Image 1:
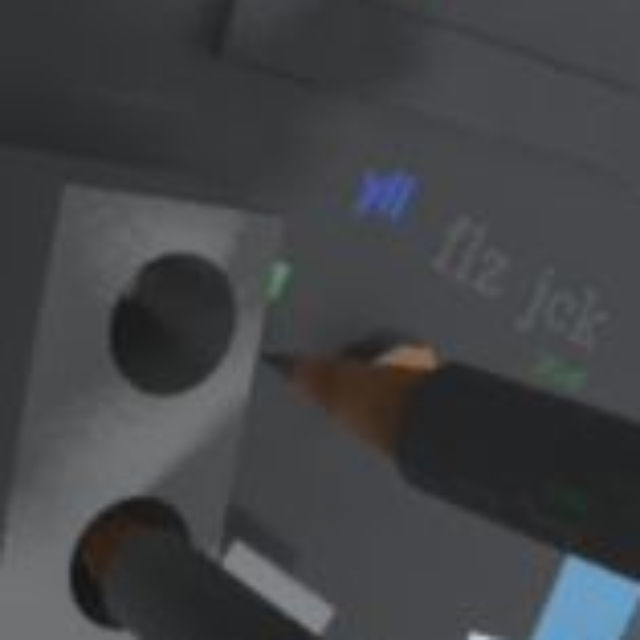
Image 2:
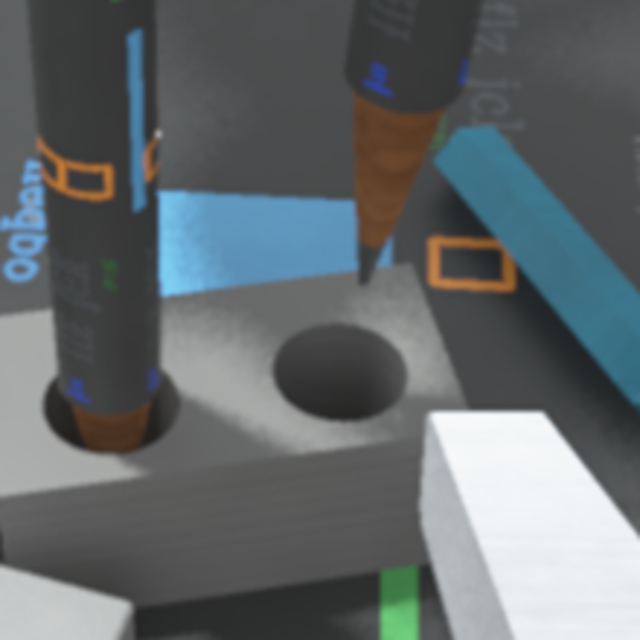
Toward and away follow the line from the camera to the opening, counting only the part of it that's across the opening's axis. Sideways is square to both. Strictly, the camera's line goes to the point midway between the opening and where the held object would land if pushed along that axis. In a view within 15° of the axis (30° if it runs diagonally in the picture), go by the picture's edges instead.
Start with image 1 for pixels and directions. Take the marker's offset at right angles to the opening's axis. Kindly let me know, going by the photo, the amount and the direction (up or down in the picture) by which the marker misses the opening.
Up, 2.5 mm
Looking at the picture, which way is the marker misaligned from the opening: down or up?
Up
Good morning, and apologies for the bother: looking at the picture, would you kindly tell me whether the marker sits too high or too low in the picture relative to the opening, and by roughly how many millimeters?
Too high, by 2.5 mm
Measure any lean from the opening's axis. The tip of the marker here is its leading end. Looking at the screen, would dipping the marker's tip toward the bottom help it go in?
No
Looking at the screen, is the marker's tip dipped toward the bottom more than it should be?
Yes
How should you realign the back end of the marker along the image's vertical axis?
Tilt it down
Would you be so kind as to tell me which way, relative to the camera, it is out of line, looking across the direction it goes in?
Away from the camera
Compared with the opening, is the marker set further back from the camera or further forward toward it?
Further back
